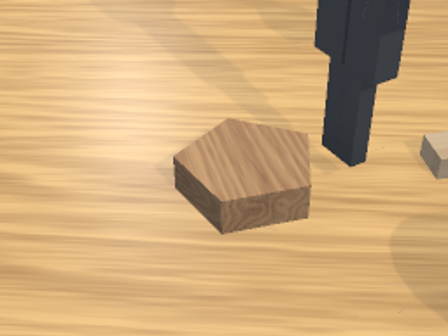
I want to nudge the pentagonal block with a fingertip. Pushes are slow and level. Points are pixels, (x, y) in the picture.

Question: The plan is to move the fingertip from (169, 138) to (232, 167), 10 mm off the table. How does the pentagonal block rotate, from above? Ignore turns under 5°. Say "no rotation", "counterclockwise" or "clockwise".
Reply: no rotation
